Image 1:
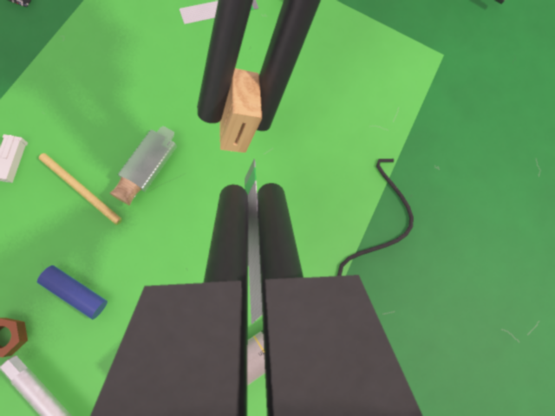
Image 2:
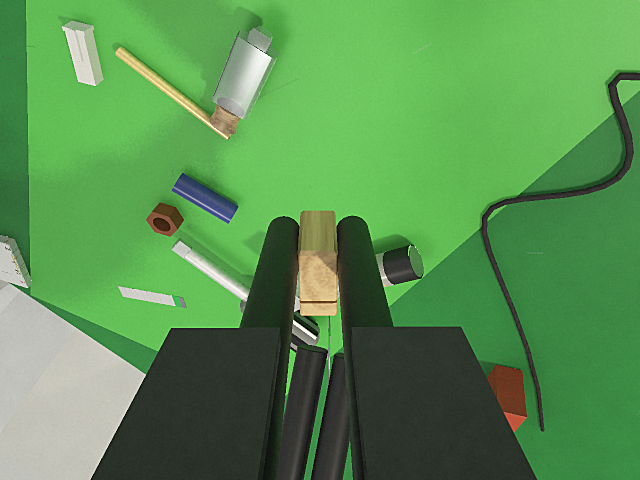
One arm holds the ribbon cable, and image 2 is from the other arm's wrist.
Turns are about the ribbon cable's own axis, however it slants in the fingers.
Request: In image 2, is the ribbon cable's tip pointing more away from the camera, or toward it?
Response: Toward
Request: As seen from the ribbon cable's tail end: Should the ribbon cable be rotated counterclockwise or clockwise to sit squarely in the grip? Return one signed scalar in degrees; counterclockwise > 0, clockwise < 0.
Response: 18
